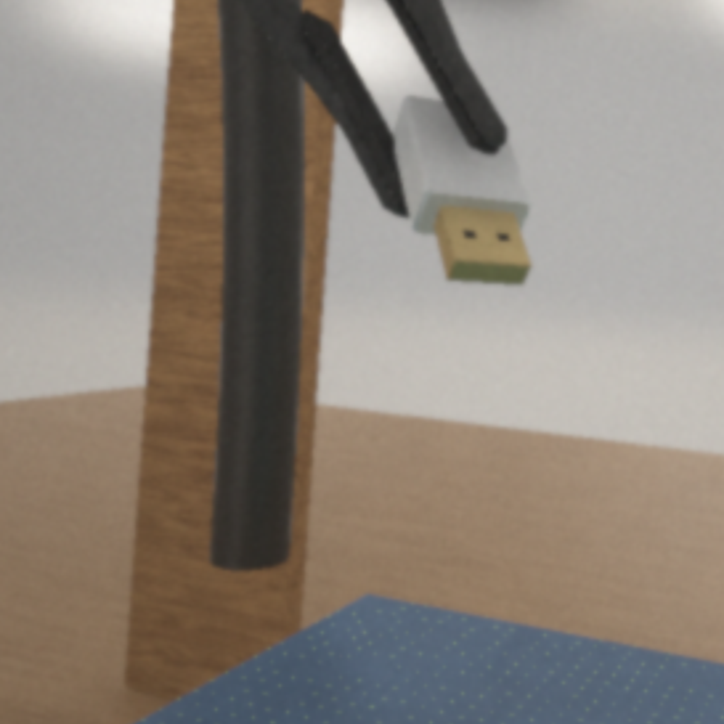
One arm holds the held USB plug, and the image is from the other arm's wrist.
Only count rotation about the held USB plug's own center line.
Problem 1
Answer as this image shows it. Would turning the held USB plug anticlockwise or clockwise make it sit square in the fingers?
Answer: Clockwise
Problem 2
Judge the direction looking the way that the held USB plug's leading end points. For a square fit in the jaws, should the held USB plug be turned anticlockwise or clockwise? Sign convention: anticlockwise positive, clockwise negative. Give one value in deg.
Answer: 32.0
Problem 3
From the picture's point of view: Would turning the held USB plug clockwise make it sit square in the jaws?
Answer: Yes
